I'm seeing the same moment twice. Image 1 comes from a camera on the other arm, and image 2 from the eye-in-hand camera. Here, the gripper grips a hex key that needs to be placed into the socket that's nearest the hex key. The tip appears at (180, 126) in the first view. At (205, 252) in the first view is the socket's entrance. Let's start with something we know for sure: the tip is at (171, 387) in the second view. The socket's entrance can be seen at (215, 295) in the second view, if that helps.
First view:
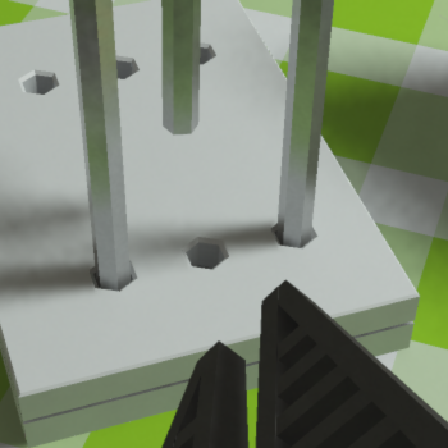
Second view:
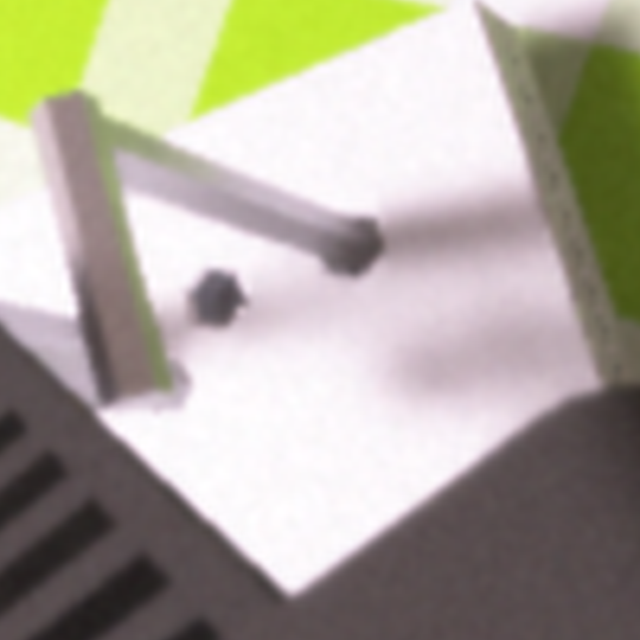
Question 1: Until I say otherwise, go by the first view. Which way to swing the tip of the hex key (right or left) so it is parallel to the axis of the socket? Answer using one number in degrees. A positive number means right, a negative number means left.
+1

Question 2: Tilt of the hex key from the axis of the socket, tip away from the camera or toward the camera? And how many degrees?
3° toward

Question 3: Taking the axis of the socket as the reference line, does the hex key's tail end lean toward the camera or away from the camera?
Away

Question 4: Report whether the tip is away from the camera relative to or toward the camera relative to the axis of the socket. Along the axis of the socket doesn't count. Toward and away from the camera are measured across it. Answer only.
Away

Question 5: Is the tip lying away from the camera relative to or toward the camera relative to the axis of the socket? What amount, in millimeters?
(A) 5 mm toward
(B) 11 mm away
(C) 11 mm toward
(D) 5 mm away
B

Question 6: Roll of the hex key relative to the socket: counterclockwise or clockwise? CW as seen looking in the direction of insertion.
Counterclockwise
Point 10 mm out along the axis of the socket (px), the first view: (205, 206)
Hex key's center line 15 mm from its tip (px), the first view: (181, 42)
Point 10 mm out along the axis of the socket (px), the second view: (171, 282)
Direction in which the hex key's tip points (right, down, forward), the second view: [0.61, 0.07, 0.79]
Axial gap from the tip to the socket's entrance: 17 mm
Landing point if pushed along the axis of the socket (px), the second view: (246, 402)
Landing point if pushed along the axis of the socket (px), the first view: (181, 205)

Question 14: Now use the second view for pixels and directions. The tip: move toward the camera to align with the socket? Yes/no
No

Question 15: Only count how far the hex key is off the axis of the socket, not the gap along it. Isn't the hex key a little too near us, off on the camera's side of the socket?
Yes
